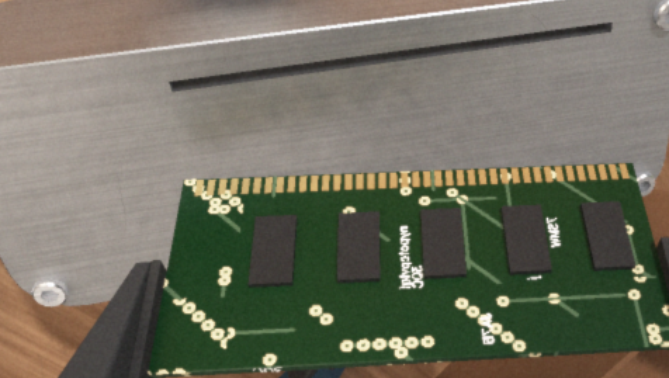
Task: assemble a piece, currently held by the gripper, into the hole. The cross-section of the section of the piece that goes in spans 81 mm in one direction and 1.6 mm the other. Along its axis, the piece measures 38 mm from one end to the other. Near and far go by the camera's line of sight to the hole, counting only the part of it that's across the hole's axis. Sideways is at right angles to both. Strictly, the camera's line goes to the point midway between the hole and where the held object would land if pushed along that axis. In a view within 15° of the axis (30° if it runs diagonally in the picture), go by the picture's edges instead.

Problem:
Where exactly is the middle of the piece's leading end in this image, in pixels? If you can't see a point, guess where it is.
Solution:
[412, 173]
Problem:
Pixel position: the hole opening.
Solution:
[404, 55]
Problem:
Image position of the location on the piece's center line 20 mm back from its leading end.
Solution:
[417, 263]
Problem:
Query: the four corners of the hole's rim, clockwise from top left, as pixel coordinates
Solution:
[178, 80], [604, 23], [603, 33], [181, 90]
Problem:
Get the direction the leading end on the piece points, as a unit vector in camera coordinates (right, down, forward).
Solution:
[-0.08, -0.83, 0.55]
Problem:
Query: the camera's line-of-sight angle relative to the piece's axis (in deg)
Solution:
48°
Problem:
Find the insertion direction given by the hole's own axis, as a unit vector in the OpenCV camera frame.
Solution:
[-0.27, -0.62, 0.74]
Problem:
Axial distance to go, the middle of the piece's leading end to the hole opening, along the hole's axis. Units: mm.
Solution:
13.0 mm
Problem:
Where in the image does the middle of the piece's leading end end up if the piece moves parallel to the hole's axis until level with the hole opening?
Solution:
[398, 139]
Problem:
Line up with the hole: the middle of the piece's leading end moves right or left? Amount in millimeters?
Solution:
Right, 7.8 mm
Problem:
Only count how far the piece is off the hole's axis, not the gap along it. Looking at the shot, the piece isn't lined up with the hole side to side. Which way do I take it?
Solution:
Right
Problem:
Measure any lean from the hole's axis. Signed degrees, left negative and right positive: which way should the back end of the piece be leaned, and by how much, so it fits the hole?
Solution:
+16°
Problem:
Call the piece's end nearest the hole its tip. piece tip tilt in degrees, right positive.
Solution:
16
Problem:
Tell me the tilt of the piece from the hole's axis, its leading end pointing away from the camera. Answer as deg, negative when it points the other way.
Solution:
-12
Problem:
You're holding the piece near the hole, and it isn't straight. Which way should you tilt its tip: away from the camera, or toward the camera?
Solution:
away
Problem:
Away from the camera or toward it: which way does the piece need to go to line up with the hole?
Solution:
toward
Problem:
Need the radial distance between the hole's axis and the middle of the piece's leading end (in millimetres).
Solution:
16.9 mm
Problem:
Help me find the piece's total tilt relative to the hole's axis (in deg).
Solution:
20°
